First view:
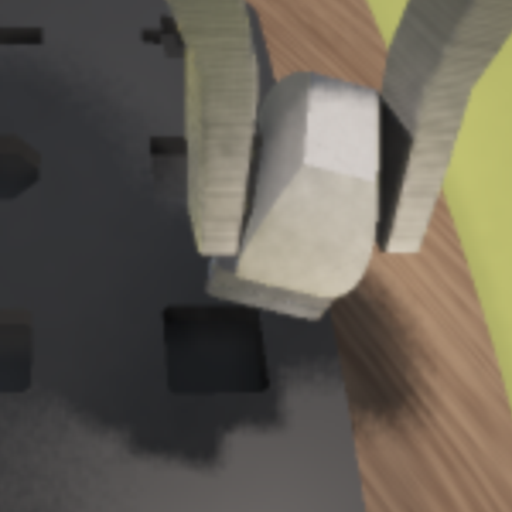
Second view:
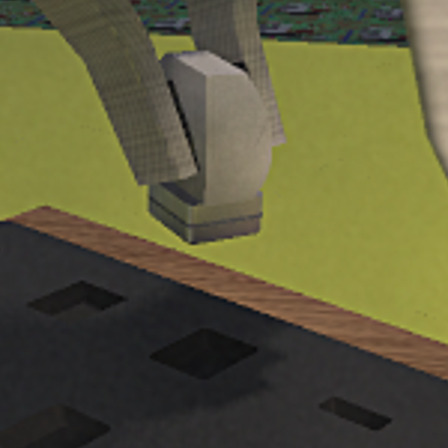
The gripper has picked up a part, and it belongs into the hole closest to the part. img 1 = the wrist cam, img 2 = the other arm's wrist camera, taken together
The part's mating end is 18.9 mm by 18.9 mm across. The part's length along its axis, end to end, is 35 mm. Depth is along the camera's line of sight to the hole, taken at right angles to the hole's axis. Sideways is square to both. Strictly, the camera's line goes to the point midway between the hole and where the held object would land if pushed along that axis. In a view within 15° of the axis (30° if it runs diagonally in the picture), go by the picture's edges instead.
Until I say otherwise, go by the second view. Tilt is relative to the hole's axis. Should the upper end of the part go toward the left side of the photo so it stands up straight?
Yes

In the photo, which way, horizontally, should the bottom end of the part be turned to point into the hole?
Right

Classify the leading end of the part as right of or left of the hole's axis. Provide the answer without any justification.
Right

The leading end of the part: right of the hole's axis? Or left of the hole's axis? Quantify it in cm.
0.4 cm right

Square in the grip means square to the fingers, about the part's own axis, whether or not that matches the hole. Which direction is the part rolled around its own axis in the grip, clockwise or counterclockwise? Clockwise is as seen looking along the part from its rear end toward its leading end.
Clockwise

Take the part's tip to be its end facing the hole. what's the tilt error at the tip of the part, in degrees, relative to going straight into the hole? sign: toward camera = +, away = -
-3°

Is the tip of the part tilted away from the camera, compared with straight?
Yes

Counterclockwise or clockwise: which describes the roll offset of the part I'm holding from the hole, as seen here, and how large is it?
Clockwise, 13°.
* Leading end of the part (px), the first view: (269, 258)
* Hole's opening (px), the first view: (215, 347)
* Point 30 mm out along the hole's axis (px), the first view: (242, 258)
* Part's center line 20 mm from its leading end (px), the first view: (307, 190)
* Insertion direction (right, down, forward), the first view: [0.00, 0.63, 0.78]
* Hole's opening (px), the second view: (204, 352)
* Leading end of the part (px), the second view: (204, 223)
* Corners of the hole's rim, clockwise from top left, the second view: (145, 356), (204, 327), (261, 349), (203, 381)
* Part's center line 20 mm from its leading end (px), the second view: (205, 135)
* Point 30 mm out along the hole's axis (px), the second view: (187, 235)
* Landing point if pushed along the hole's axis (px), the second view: (221, 349)
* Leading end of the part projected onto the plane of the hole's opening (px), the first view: (235, 355)

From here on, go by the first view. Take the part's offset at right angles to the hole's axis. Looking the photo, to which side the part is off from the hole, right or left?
Right
